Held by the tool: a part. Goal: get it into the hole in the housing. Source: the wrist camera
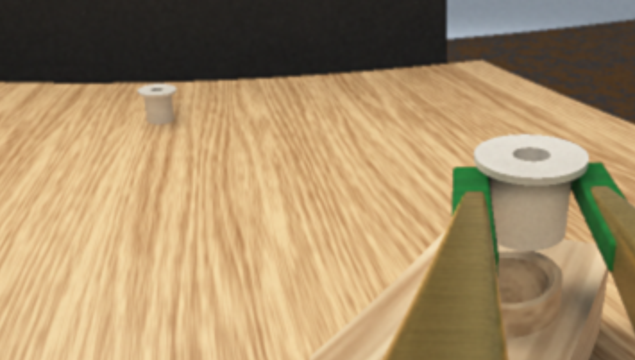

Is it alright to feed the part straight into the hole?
Not yet. Move the part 4.1 mm left and 7.0 mm towards the camera. Then push it straight in.

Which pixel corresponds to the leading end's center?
[525, 230]

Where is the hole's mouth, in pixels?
[507, 275]

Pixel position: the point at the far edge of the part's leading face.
[525, 211]

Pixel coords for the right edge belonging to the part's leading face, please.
[565, 231]

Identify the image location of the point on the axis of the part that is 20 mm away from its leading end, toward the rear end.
[530, 164]

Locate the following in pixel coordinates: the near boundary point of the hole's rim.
[505, 300]

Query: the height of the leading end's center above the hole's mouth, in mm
10.8 mm

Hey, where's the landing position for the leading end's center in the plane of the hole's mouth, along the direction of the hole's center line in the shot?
[523, 261]

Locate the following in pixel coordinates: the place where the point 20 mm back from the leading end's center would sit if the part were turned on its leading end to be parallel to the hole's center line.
[528, 164]

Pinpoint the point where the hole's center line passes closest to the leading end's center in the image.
[508, 243]
